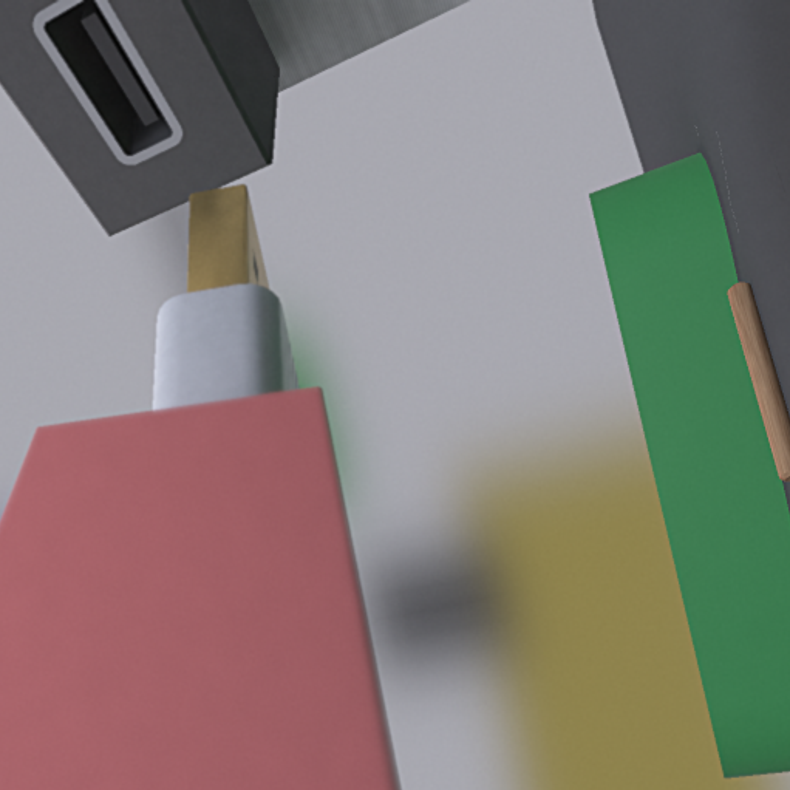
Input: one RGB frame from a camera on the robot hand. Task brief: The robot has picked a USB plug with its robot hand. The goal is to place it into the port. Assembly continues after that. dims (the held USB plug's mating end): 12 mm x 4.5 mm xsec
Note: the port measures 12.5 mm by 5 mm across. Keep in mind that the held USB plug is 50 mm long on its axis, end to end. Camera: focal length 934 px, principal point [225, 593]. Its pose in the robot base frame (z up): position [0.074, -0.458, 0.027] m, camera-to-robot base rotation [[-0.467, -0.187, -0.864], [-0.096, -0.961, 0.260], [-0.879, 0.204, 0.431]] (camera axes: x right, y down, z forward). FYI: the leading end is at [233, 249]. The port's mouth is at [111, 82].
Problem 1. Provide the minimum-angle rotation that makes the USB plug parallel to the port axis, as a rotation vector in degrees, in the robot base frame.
[-2, -1, 5]

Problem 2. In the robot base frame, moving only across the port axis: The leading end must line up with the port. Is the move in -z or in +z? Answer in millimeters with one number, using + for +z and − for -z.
6

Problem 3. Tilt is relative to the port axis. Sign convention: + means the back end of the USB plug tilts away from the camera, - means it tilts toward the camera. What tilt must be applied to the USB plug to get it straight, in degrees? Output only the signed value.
-2

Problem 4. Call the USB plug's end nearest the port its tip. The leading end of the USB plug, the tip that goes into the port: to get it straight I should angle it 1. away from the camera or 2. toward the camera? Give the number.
1

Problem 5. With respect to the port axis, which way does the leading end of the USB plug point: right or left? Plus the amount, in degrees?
5 degrees left

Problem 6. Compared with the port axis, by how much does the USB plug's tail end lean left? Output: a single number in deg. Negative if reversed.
-5

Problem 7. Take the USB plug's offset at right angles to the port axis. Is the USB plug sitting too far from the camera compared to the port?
Yes

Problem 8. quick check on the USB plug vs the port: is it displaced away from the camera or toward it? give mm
away from the camera, 4 mm

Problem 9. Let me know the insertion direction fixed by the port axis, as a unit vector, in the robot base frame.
[-0.35, 0.94, 0.00]

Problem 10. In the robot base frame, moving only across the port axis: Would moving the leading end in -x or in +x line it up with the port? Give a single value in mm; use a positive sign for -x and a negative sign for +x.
-11

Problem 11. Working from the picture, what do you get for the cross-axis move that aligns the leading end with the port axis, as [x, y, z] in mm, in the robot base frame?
[10.6, 3.9, 6.4]

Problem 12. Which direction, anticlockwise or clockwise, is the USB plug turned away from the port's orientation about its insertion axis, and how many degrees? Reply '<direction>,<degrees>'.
clockwise,16

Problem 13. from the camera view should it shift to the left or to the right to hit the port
to the left

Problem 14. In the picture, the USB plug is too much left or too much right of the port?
Too much right
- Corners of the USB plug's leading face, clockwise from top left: [188, 191], [246, 181], [272, 300], [221, 308]
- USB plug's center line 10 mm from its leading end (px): [233, 339]
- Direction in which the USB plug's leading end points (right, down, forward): [0.00, -0.87, 0.50]
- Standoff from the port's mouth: 12 mm
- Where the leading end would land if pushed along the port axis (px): [242, 165]
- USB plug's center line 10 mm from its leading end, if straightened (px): [224, 333]
